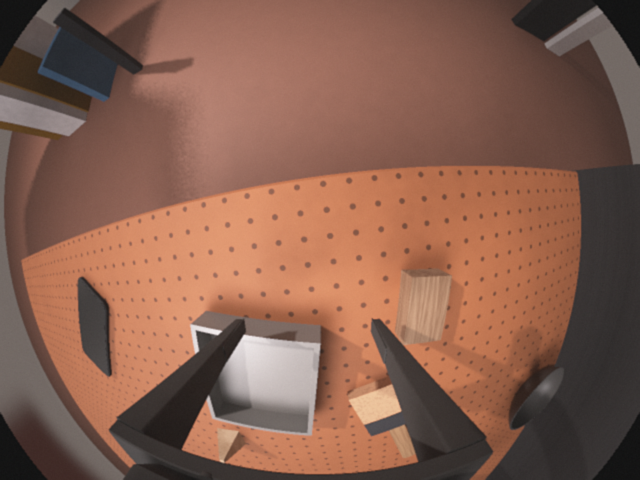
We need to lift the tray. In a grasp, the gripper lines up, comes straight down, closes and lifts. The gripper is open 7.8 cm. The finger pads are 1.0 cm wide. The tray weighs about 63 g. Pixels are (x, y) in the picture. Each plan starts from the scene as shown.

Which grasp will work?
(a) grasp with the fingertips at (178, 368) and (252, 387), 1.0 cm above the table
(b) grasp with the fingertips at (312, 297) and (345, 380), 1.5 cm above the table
(a)

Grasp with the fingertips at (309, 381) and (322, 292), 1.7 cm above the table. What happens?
A finger hits the tray on the way in.

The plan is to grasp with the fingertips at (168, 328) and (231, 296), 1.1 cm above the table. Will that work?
No.

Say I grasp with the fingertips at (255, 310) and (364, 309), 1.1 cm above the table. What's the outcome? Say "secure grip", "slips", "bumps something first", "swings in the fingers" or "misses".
misses

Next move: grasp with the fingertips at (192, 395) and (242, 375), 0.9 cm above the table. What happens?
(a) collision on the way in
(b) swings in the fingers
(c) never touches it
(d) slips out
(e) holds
e

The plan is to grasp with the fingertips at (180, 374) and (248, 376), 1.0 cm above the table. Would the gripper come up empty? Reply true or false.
false

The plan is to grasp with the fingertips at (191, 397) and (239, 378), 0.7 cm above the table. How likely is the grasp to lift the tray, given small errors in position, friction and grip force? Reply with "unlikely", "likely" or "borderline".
likely

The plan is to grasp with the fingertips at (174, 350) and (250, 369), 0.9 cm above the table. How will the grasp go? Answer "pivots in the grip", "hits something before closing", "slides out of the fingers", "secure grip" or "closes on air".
secure grip

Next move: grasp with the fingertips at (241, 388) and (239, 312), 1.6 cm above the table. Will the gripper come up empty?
No.
